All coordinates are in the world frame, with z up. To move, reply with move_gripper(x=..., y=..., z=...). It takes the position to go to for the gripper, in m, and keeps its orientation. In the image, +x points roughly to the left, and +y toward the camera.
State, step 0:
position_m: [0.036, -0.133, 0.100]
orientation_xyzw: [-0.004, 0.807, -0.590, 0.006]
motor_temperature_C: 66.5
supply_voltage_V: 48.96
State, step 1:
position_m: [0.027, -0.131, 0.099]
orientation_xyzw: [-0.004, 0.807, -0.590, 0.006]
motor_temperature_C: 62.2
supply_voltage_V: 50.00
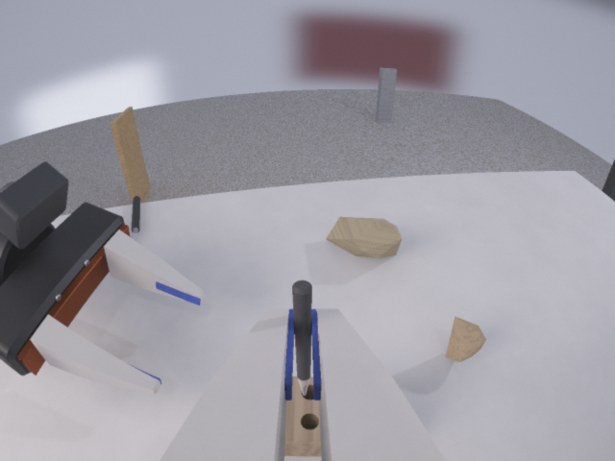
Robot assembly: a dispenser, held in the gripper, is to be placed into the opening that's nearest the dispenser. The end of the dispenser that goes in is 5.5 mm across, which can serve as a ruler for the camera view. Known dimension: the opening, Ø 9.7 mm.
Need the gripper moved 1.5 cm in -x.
move_gripper(x=0.012, y=-0.131, z=0.099)
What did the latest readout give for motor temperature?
62.2 C
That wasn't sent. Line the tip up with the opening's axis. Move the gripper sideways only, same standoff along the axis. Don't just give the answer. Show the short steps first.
Now at [0.027, -0.131, 0.099]
Move by [-0.003, 0.004, 0.000]
x: 0.027 - 0.003 = 0.024
y: -0.131 + 0.004 = -0.127
z: 0.099 + 0.000 = 0.099
Answer: move_gripper(x=0.024, y=-0.127, z=0.099)
